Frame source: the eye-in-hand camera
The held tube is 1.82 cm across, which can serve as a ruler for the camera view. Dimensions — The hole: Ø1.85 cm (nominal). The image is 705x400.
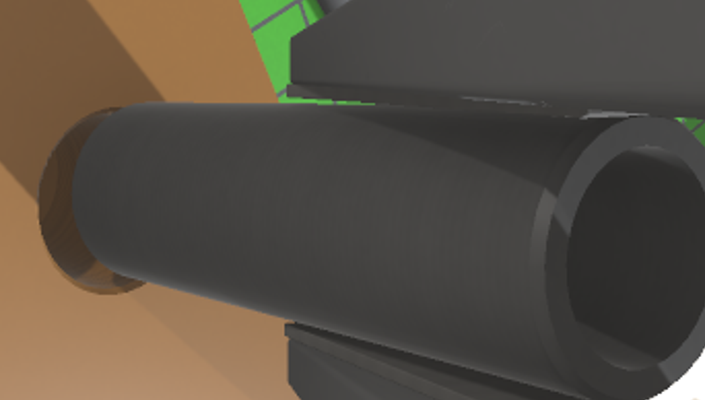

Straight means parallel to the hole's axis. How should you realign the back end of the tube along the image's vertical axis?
Tilt it down
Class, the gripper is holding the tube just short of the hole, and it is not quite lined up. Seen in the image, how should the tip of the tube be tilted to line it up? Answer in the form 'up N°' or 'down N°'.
up 2°
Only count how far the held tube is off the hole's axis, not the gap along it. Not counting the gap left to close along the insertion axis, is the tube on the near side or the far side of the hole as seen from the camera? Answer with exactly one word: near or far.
far
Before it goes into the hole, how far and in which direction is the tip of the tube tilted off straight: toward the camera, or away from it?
3° away from the camera
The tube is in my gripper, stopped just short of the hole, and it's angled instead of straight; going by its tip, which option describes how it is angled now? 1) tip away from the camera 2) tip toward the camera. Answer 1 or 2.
1
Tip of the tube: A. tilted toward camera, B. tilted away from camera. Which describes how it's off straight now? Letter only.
B
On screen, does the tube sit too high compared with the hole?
Yes
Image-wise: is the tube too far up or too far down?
Too far up
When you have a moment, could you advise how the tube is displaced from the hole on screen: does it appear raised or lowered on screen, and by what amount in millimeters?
Raised, 2 mm
